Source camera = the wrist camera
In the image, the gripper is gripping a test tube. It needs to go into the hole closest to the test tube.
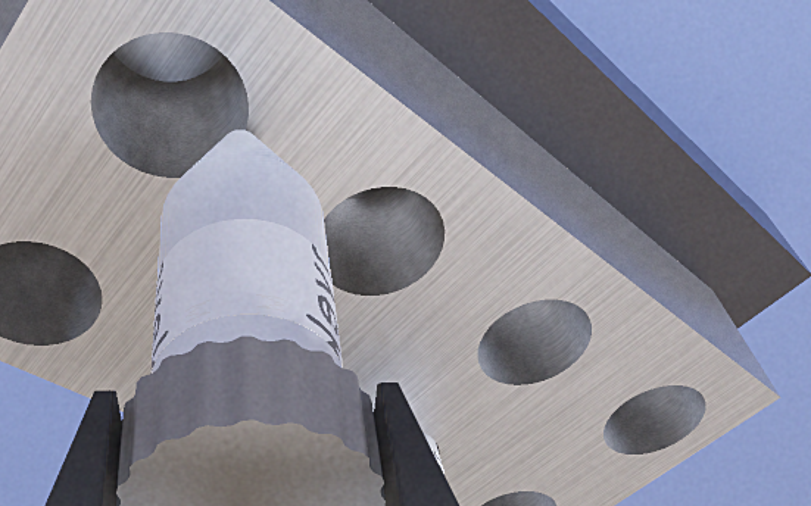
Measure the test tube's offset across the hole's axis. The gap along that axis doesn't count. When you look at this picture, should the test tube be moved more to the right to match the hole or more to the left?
left
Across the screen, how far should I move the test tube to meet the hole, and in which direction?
12.3 mm to the left
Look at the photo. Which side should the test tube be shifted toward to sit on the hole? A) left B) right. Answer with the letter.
A
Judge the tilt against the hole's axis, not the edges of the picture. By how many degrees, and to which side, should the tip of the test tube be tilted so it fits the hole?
3° to the left
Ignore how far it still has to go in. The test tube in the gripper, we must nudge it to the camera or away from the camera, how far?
To the camera, 7.4 mm.
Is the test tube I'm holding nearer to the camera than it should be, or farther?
It's farther than it should be.
